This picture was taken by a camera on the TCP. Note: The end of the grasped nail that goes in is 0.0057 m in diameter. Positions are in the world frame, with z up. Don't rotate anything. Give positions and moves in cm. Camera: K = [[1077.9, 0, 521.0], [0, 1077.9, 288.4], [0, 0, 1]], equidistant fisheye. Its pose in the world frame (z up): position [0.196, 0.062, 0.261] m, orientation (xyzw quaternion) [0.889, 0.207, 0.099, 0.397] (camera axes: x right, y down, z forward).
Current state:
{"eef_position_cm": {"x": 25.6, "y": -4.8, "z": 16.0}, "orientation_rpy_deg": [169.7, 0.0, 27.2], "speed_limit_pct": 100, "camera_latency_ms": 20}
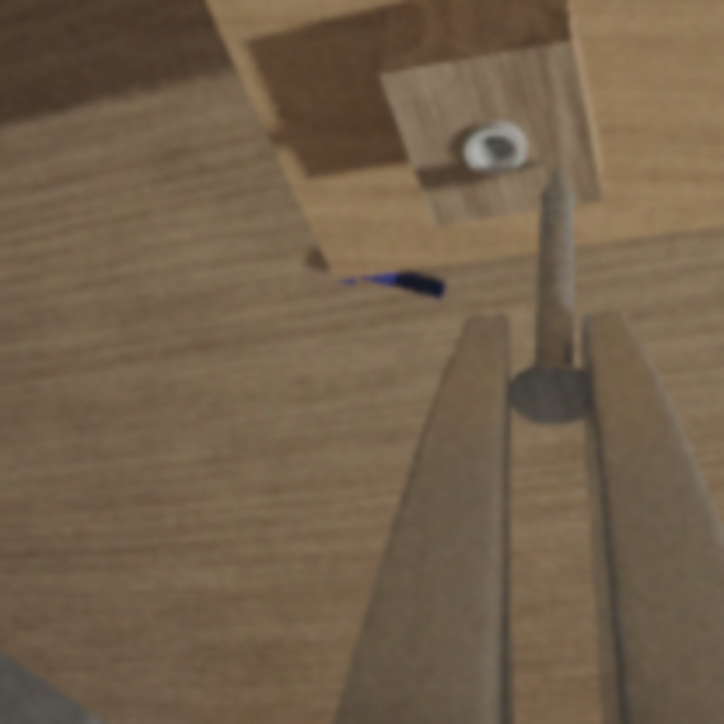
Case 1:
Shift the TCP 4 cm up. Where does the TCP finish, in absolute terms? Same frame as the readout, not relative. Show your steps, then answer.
Now at {"x": 25.6, "y": -4.8, "z": 16.0}
Move by {"x": 0.0, "y": 0.0, "z": 4.0}
x: 25.6 + 0.0 = 25.6
y: -4.8 + 0.0 = -4.8
z: 16.0 + 4.0 = 20.0
Answer: {"x": 25.6, "y": -4.8, "z": 20.0}
